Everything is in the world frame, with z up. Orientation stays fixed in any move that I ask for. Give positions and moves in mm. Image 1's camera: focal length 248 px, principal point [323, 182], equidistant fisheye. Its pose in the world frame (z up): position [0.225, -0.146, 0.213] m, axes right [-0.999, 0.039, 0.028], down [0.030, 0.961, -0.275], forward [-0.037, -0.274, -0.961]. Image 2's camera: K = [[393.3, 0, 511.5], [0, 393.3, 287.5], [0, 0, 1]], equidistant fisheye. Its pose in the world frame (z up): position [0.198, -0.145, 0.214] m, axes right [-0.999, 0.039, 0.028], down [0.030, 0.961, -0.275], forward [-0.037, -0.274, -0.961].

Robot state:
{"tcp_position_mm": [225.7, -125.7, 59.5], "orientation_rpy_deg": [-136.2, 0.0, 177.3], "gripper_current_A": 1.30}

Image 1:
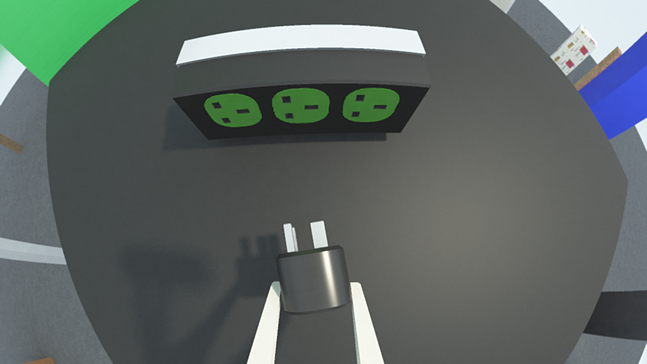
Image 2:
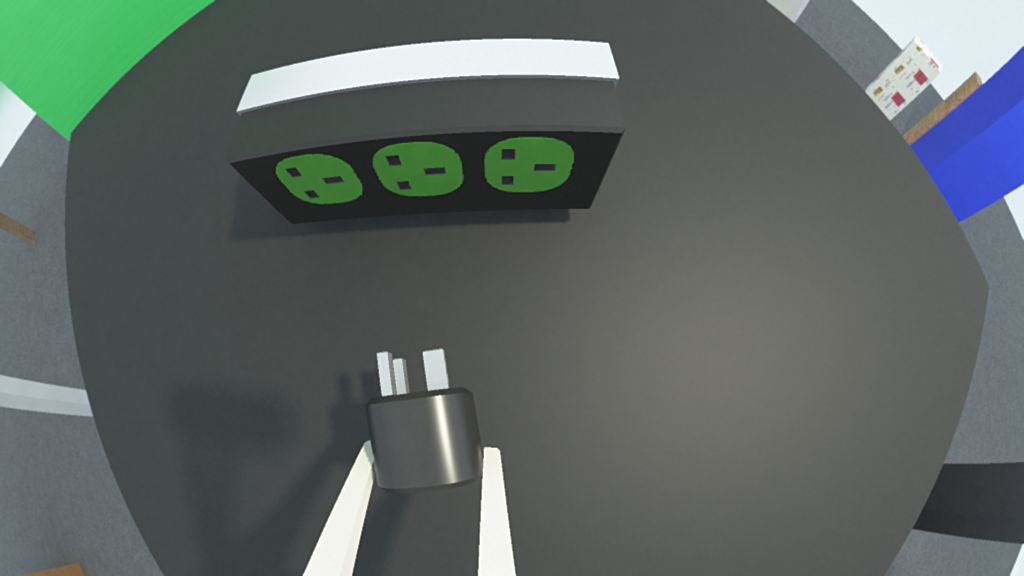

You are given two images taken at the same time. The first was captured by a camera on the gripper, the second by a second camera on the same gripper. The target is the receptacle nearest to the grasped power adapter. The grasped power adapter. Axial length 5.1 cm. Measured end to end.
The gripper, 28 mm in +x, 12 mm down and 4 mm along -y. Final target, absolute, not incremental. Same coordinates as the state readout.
[253.7, -129.7, 47.5]
